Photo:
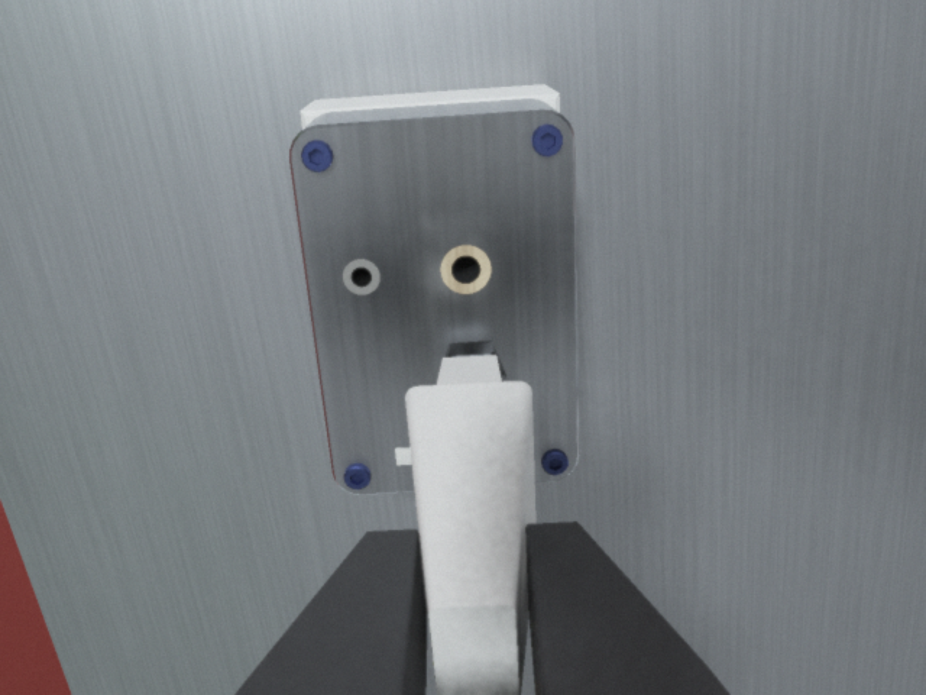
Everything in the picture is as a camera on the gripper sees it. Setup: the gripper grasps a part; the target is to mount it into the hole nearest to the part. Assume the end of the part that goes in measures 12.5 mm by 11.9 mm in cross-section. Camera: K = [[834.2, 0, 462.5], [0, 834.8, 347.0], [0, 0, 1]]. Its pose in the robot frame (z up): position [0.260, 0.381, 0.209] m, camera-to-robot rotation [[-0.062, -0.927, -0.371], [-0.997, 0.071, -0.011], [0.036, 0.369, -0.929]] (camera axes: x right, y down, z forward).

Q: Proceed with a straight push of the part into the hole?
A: No. Tilt the part's rear end 3° right and 3° toward the camera, pivoting on its tip. Then push it straight in.
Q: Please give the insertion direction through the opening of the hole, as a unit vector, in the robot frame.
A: [0.00, 0.00, -1.00]
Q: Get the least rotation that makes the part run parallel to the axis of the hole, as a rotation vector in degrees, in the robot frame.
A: [3, 3, 0]
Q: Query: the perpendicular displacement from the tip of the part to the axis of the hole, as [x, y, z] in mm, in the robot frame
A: [0.0, 0.0, 0.0]
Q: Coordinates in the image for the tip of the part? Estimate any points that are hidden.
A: [473, 377]
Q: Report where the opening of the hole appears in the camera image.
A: [472, 369]
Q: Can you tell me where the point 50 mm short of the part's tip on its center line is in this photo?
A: [474, 531]
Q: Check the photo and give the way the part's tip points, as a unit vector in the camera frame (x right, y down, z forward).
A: [0.01, -0.42, 0.91]
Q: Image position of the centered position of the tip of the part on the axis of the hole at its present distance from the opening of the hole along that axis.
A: [473, 377]
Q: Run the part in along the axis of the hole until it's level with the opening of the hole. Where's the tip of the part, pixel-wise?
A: [472, 369]
